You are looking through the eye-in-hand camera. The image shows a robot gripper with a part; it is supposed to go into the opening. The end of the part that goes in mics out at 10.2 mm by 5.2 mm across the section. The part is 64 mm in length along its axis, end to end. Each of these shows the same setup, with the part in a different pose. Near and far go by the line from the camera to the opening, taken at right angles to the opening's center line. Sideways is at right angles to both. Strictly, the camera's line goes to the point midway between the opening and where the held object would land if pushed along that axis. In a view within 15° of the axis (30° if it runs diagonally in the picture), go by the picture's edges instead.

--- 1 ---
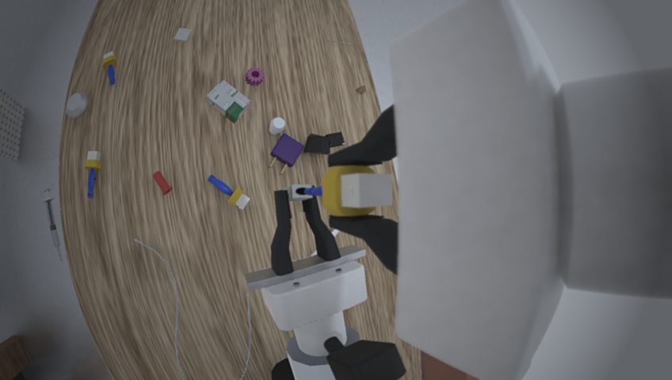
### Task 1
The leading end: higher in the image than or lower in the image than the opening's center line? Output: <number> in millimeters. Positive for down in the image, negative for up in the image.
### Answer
1.8

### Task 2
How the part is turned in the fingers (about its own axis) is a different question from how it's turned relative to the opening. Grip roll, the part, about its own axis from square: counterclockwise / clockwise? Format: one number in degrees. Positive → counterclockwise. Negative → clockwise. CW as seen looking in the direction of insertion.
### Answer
0

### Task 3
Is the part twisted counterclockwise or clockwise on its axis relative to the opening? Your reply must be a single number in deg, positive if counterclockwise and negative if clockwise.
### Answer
1

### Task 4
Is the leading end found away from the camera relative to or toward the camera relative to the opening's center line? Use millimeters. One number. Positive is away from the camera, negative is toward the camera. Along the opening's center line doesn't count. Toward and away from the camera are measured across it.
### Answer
-0.7

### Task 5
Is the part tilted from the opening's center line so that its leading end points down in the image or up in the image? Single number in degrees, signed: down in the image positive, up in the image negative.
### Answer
-7

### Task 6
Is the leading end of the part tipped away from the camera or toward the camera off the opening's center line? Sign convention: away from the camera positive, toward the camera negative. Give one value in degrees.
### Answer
0

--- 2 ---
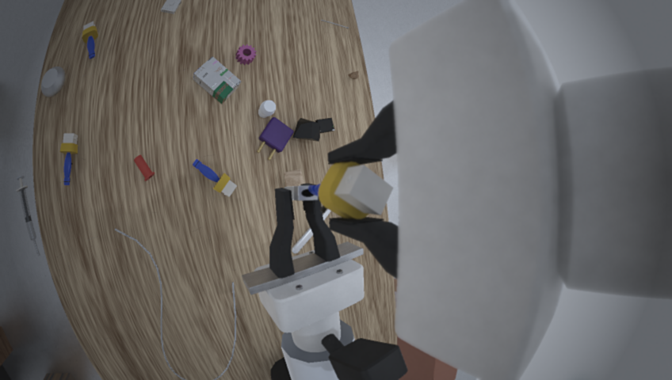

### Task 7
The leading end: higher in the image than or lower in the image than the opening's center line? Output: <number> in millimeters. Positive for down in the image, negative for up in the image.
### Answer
-1.3

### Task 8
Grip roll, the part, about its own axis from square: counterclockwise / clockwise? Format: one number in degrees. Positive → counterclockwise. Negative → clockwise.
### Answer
-32

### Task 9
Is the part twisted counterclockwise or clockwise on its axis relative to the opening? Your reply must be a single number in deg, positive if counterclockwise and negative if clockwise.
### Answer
-32

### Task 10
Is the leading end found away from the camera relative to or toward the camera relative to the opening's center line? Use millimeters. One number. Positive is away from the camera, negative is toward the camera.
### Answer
1.0

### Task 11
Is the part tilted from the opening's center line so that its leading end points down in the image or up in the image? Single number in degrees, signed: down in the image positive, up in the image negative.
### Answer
-1

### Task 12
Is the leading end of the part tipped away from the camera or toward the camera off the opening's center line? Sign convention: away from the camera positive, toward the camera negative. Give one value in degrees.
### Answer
8

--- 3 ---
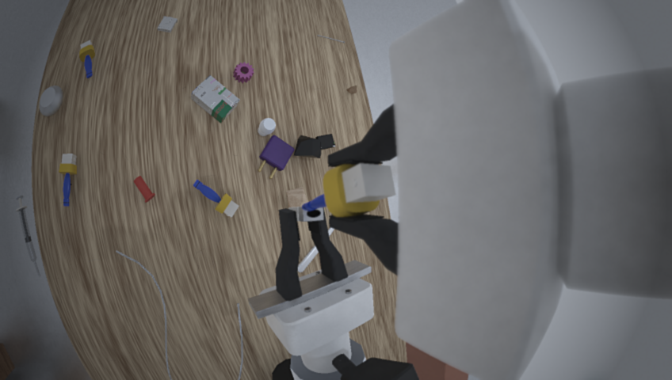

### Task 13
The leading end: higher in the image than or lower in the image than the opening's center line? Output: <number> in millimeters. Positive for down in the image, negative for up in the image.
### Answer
-4.0

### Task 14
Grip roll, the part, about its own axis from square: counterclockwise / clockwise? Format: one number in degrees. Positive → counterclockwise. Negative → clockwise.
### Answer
0

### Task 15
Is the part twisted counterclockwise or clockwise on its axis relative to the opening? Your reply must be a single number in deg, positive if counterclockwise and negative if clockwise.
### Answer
0

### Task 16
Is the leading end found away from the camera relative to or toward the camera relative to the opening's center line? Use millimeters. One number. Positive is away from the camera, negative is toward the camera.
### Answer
-4.6

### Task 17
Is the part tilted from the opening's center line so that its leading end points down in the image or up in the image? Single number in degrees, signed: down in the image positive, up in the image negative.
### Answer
8

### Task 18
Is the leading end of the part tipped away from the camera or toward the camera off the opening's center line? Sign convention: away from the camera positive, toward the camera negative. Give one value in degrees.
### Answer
0

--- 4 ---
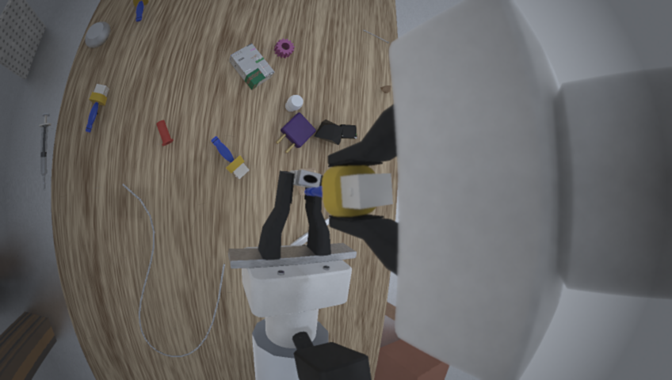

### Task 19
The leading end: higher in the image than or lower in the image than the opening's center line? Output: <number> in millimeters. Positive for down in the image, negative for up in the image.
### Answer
7.9

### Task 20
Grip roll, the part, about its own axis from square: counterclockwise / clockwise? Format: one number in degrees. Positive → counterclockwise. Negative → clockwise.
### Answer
3

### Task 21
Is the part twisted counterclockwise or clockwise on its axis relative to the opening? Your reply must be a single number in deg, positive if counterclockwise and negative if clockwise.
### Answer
15

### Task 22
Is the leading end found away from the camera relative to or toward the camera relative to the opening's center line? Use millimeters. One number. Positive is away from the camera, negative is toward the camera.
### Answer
-1.4

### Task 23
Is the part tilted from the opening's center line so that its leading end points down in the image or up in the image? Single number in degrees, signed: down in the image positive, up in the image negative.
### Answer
3

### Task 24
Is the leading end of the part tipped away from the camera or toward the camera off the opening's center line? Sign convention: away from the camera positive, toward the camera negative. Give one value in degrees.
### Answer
0

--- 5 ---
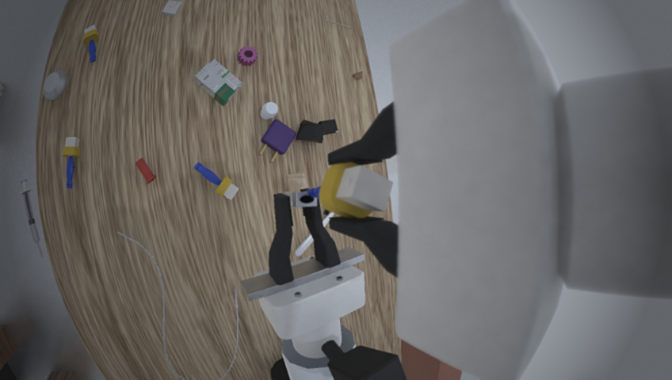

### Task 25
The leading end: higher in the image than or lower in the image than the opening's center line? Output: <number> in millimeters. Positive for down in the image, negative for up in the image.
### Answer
-3.7

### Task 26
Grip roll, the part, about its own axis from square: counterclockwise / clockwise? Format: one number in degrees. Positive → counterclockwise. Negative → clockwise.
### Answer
-22

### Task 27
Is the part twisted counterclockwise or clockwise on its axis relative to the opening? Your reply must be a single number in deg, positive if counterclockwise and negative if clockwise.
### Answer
-22

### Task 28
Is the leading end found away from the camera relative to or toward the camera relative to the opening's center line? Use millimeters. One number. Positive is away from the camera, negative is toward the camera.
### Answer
2.9

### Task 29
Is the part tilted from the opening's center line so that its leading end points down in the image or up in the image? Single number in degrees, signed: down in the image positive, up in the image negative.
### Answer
1

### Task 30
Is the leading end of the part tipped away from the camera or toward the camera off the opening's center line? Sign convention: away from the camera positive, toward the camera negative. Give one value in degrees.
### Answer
6

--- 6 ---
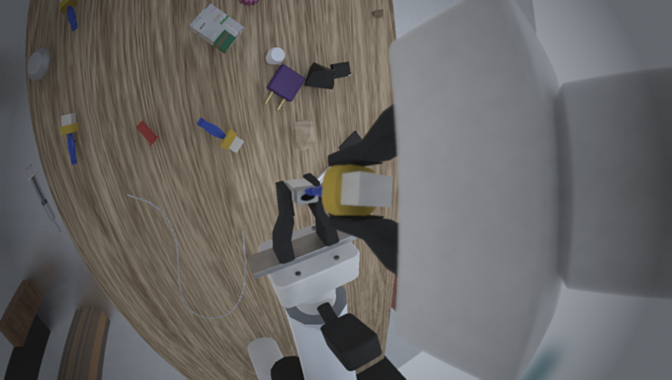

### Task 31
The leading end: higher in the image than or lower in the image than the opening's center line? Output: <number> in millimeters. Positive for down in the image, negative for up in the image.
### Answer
-3.6

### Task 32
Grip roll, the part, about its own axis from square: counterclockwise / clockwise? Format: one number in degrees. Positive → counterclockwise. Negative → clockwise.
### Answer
-5

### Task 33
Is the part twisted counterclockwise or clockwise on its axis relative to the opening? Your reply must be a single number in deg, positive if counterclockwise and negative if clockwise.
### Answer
-13

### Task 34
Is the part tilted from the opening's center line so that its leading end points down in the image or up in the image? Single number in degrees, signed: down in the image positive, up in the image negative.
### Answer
15

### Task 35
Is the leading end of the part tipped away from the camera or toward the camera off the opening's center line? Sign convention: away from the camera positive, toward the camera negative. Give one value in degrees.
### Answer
13
